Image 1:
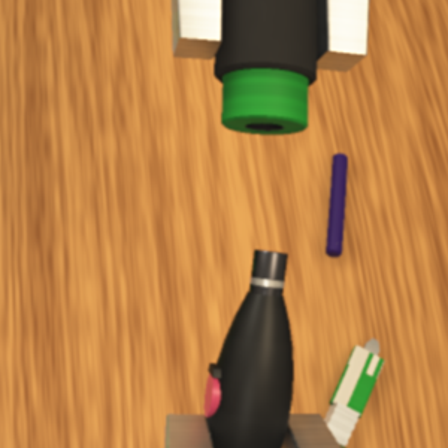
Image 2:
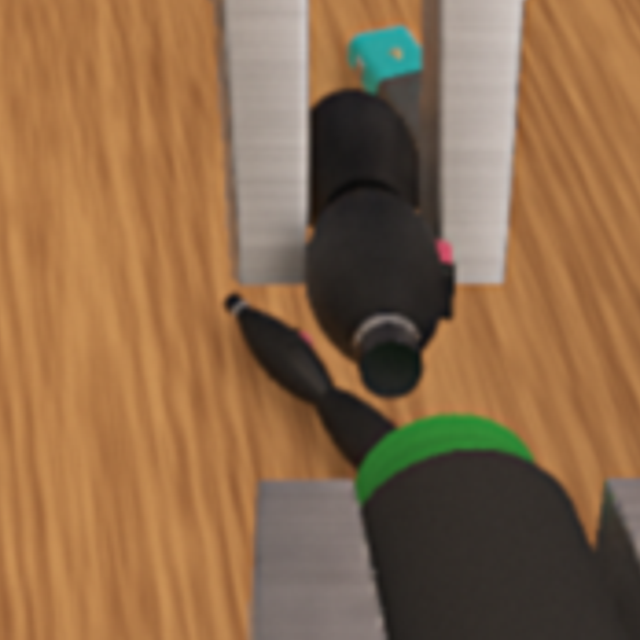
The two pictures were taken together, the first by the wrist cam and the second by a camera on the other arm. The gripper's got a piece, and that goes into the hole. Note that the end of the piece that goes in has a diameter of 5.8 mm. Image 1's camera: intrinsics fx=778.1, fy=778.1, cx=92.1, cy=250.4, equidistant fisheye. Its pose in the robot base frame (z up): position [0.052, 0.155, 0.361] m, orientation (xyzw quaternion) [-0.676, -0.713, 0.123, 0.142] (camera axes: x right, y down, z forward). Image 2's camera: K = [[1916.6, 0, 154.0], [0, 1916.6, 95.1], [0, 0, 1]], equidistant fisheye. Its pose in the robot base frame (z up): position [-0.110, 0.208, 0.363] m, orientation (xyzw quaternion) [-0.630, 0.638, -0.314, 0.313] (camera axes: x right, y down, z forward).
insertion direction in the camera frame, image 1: [0.06, -1.00, 0.03]
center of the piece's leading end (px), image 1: (271, 251)
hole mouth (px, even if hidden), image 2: (446, 495)
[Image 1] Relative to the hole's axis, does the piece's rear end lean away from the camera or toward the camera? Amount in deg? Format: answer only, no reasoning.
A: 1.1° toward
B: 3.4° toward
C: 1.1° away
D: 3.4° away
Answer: D
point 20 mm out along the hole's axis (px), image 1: (260, 246)
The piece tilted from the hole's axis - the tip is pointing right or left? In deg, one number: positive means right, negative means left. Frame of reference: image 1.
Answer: 4.5
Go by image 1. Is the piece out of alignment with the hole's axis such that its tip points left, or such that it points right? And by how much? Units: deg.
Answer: 4.5° right
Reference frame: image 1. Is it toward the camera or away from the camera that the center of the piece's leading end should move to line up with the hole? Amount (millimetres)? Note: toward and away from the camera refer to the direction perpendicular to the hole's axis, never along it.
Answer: 0.2 mm away
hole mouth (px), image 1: (264, 127)
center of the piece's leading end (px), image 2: (391, 370)
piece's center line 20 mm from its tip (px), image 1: (254, 371)
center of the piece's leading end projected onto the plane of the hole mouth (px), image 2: (424, 488)
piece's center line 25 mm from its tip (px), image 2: (374, 276)
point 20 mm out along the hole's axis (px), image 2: (411, 380)
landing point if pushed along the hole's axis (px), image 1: (275, 127)
